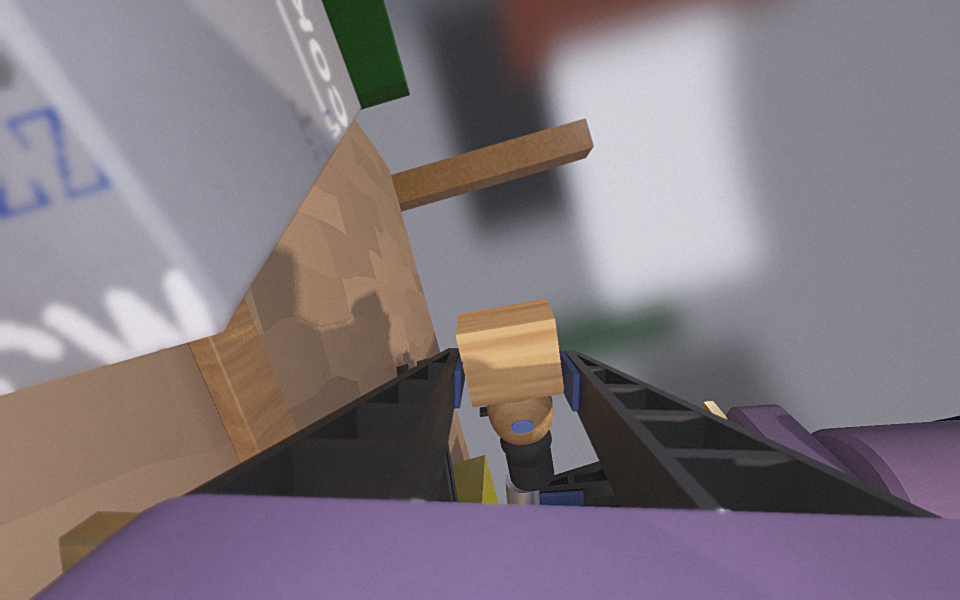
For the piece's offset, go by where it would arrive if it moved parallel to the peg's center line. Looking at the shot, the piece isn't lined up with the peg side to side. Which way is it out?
Right
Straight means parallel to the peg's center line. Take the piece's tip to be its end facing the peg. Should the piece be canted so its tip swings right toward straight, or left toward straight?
Left
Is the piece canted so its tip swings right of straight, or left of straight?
Right
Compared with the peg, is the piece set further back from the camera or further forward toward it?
Further forward
